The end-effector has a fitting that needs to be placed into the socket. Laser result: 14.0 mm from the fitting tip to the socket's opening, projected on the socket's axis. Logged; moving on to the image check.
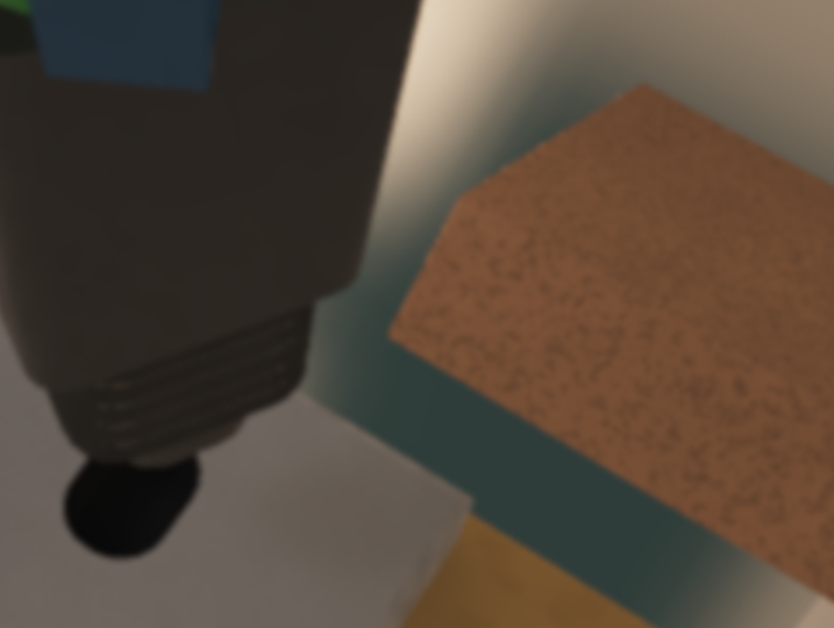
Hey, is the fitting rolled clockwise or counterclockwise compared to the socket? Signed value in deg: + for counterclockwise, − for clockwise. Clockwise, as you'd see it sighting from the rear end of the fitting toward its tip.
-33

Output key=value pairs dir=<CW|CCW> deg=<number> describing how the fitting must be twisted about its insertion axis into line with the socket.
dir=CCW deg=33

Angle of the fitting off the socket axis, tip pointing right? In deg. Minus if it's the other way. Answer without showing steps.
0

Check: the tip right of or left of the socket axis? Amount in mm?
right, 3 mm

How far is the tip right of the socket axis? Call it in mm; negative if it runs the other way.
3

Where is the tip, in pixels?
[175, 416]

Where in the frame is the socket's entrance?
[132, 489]

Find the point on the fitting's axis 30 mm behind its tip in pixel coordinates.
[176, 183]

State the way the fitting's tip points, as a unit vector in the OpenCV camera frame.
[-0.03, 0.44, 0.90]

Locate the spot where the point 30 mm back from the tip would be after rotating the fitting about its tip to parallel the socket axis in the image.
[176, 183]

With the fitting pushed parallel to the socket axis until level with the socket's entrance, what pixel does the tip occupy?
[174, 493]
